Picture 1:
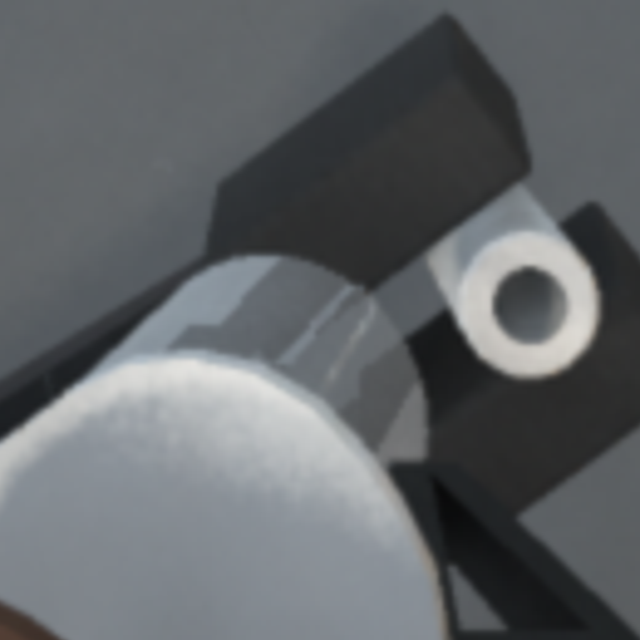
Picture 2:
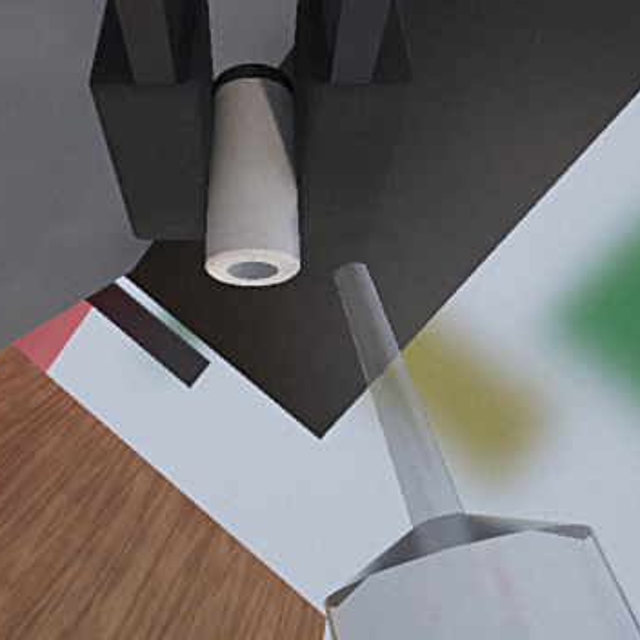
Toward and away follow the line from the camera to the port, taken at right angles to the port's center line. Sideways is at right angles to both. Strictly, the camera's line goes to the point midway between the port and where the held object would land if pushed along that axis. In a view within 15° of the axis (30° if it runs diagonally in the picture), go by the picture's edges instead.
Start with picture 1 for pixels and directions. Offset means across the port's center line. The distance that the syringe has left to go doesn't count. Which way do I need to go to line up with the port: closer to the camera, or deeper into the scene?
Deeper into the scene.

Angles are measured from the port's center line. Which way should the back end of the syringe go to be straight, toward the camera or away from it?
Away from the camera, by 9°.

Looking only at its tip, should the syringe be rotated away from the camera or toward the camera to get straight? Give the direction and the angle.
Toward the camera, 9°

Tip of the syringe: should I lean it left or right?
Left.

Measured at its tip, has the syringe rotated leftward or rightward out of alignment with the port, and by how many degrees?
Rightward, 15°

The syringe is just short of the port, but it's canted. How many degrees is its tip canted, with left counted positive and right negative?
-15°

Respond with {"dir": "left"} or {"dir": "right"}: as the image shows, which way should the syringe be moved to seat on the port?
{"dir": "right"}

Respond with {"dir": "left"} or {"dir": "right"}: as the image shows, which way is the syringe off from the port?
{"dir": "left"}

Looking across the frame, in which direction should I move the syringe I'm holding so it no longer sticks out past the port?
To the right.
